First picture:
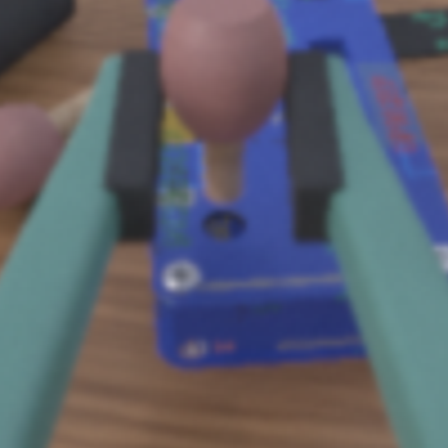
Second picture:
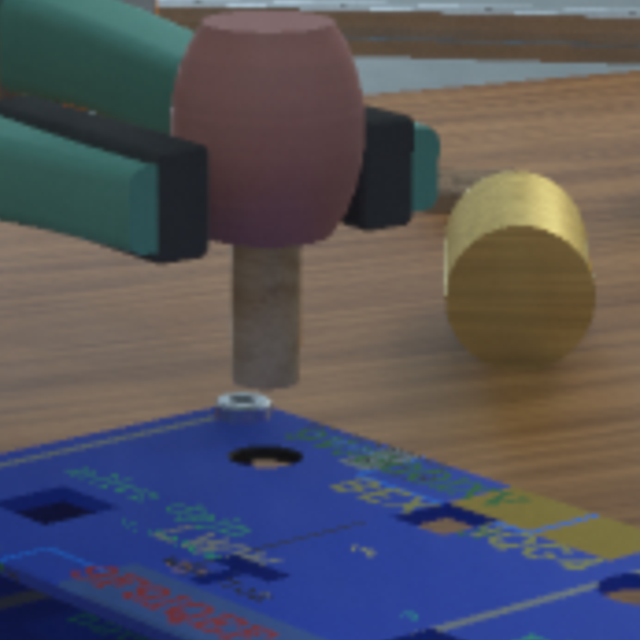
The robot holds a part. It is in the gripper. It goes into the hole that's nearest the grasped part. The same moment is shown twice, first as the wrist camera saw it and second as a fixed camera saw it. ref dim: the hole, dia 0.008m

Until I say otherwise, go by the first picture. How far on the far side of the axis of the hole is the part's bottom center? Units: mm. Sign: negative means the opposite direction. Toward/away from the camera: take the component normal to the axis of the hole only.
0.0
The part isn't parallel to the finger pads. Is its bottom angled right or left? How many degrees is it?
0°
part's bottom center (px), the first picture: [224, 190]
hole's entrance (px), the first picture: [224, 225]
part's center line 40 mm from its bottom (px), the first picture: [224, 5]
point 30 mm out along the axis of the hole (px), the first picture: [224, 99]
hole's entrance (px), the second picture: [265, 456]
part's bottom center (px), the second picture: [265, 380]
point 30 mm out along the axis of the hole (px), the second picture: [267, 196]
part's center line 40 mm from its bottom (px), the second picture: [267, 28]
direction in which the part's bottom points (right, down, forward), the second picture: [0.01, 0.97, 0.24]
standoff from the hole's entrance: 8.8 mm
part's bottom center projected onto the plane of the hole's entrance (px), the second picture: [265, 456]
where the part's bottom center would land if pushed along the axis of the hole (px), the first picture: [224, 225]
